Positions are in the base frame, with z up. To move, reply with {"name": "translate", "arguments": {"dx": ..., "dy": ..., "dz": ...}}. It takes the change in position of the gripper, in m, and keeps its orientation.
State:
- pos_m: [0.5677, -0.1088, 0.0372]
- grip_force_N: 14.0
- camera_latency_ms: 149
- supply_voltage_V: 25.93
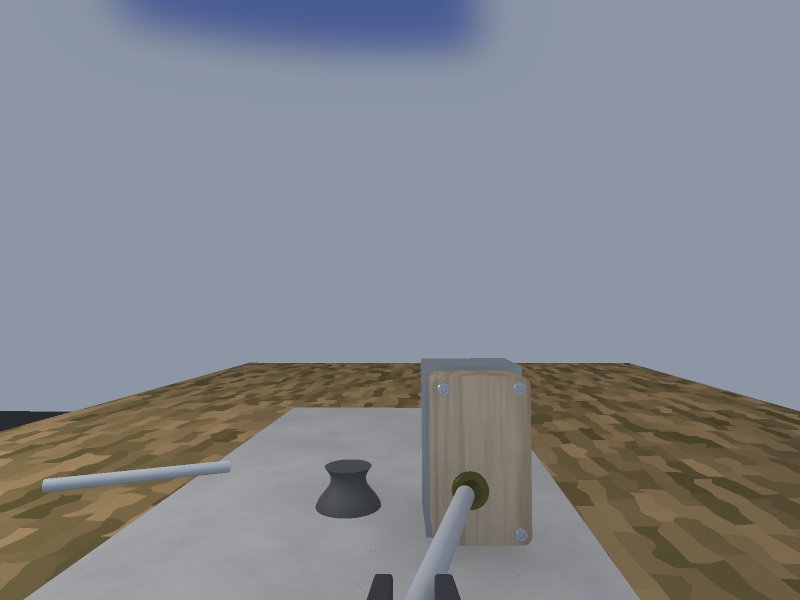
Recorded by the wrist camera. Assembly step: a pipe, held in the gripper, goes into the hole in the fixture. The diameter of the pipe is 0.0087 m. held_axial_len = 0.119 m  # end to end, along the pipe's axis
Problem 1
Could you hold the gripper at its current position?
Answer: {"name": "translate", "arguments": {"dx": 0.0000, "dy": 0.0000, "dz": 0.0000}}
